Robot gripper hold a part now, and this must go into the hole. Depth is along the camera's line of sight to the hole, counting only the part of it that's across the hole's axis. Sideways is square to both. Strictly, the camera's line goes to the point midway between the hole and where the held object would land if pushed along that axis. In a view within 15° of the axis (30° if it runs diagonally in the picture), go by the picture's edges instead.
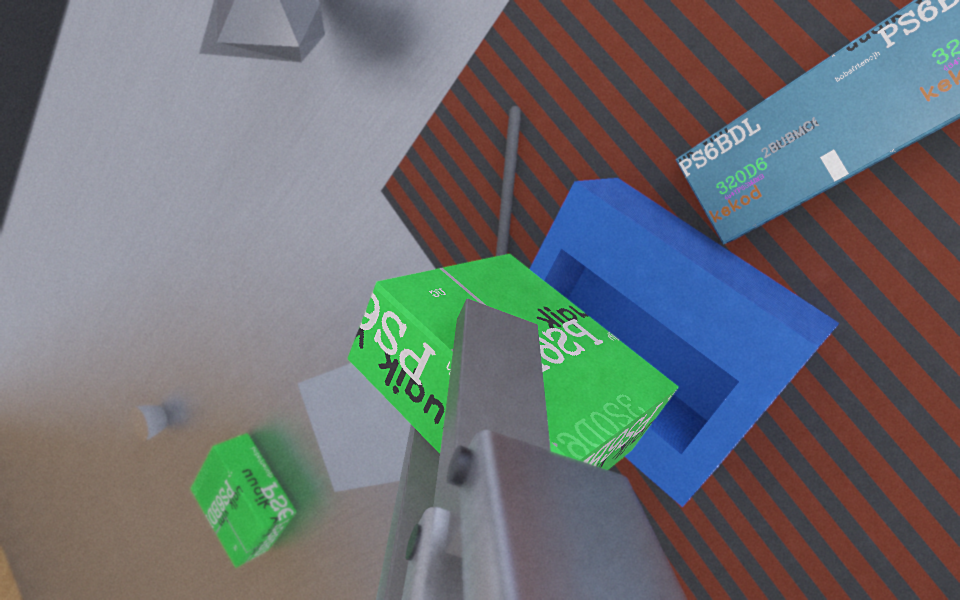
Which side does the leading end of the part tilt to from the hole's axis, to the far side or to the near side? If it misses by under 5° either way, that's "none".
none

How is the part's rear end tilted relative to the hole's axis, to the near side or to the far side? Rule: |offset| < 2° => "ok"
ok

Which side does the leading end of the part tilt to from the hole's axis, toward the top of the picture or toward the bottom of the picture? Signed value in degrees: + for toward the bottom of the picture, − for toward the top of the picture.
0

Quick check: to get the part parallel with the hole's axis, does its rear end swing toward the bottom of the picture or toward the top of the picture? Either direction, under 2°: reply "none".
none

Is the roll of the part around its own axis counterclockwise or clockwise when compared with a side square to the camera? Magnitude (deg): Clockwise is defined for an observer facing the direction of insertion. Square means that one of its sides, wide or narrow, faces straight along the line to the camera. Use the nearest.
Counterclockwise, 30°

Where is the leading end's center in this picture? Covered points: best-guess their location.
[570, 347]

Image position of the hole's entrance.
[619, 348]

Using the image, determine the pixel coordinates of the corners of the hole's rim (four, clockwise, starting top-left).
[561, 248], [739, 381], [681, 454], [522, 321]

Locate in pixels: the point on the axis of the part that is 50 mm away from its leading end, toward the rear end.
[448, 403]

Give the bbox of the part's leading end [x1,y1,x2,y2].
[483, 258, 674, 443]

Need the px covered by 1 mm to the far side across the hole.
3.0

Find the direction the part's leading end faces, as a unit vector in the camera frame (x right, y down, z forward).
[0.61, -0.18, 0.77]

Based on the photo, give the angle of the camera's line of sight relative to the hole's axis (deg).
30°

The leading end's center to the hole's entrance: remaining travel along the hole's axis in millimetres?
25.0 mm

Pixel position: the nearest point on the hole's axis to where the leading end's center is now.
[577, 370]

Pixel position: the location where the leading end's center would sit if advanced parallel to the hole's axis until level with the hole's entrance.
[613, 327]

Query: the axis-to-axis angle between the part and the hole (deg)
0°
